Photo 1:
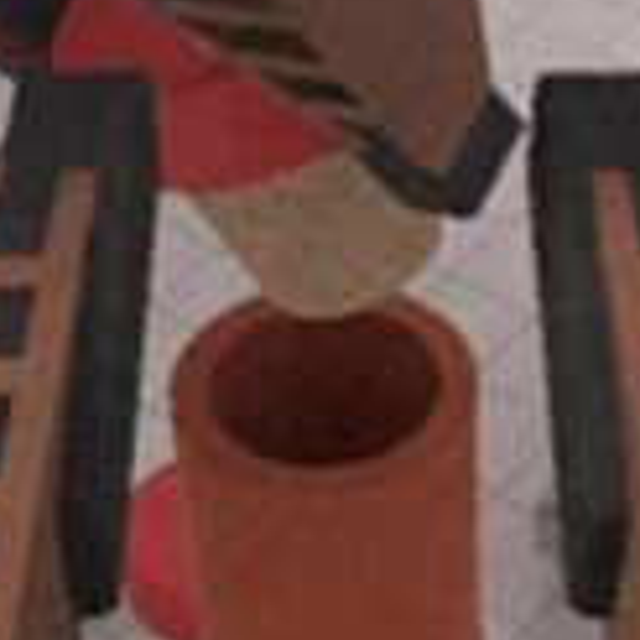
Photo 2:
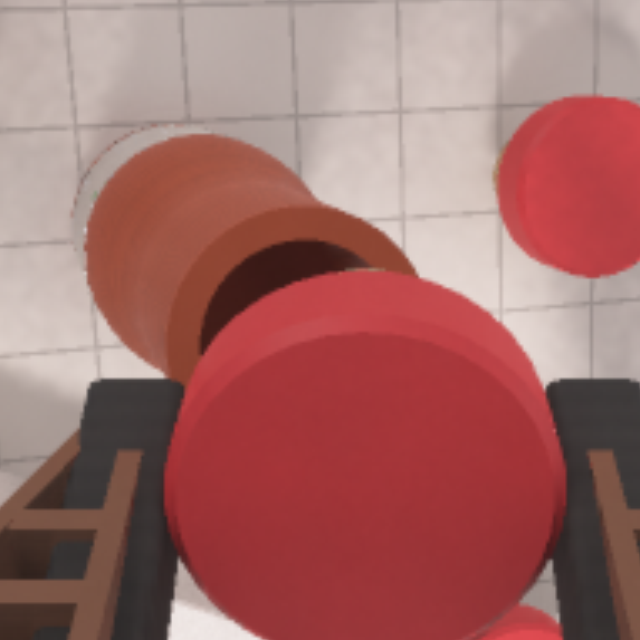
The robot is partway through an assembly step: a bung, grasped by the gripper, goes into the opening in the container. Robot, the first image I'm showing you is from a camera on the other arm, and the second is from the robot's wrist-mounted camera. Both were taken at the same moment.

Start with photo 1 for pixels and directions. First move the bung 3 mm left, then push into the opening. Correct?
No. Swing the bung's rear end 18.6 degrees right and 3.0 degrees toward the camera, pivoting on its leading end. Then make that move, and slide it straight in.
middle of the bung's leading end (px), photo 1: (352, 251)
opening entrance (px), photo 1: (323, 382)
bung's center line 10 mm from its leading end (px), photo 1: (310, 163)
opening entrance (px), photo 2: (302, 343)
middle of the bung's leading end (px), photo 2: (365, 352)
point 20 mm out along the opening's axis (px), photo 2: (351, 387)
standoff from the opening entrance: 15 mm
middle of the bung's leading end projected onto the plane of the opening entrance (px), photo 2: (326, 321)
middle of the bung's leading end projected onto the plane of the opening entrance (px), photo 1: (359, 381)
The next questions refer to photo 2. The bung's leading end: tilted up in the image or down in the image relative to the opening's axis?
up
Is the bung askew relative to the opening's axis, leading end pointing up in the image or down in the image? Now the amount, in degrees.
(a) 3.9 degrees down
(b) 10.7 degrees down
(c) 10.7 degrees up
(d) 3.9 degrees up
c
